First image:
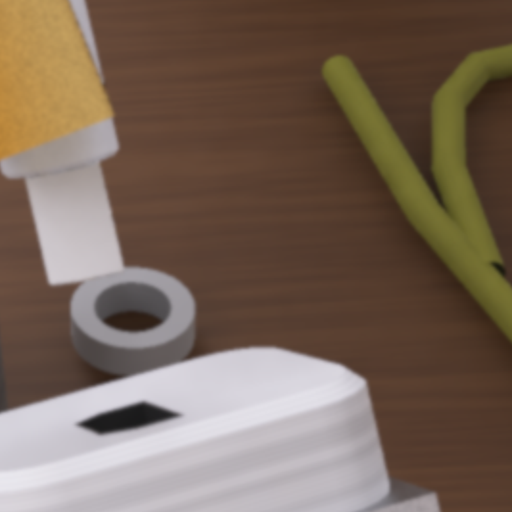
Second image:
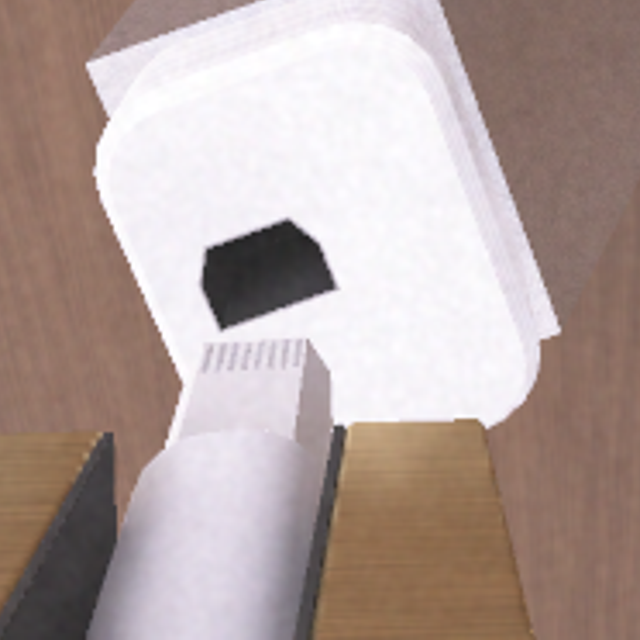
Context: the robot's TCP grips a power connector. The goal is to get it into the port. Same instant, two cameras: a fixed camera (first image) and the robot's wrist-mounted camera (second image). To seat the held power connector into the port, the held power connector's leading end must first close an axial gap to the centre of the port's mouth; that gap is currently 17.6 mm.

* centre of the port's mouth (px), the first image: [125, 419]
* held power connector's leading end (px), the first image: [86, 272]
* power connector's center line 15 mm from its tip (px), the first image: [57, 149]
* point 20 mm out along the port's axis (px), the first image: [87, 254]
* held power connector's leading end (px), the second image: [259, 383]
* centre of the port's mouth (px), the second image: [263, 271]
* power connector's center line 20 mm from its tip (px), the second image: [218, 590]
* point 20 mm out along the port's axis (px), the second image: [231, 411]
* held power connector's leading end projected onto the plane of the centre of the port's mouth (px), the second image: [282, 265]
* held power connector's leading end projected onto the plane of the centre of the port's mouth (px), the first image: [119, 416]
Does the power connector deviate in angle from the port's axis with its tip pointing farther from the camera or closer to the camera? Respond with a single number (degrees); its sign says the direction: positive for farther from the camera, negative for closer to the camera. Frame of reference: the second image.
0
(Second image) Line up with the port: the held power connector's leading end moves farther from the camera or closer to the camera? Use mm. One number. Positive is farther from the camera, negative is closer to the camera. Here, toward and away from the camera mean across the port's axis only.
1.1
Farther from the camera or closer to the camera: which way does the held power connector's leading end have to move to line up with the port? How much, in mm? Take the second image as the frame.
farther, 1.1 mm
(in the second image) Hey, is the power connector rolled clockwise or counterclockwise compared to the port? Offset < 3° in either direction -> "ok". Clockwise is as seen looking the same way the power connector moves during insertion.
clockwise
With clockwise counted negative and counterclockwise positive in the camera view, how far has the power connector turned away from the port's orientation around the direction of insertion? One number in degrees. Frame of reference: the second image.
-18°
